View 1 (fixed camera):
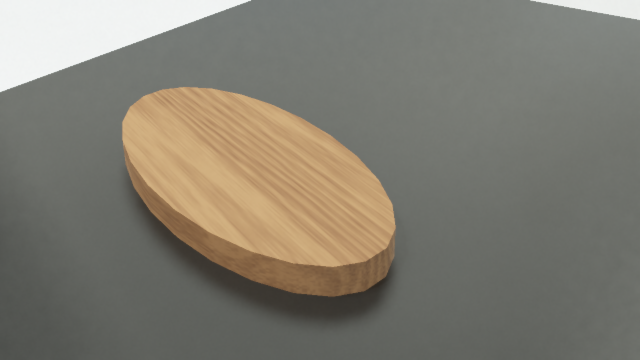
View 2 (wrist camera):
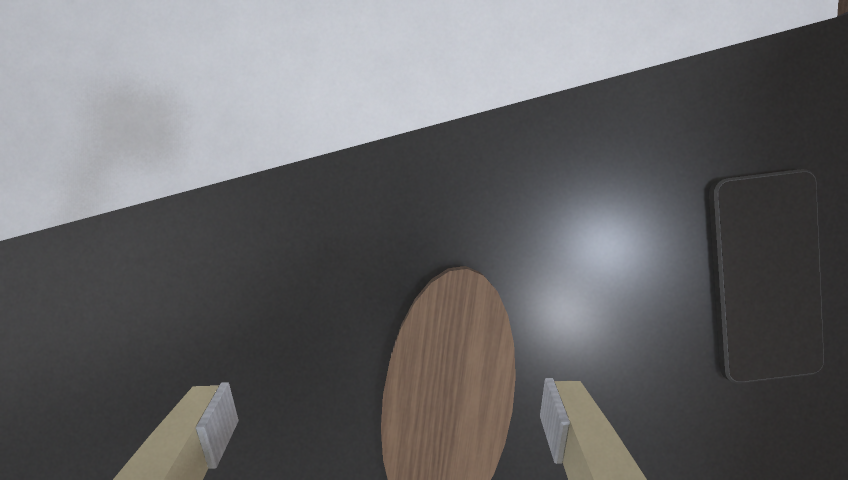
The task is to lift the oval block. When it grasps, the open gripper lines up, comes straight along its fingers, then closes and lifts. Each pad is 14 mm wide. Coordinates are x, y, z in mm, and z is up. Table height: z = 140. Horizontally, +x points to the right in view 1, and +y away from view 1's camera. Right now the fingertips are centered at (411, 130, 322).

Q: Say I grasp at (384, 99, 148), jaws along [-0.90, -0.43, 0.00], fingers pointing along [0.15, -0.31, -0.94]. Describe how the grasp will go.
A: It slips out as the fingers close.
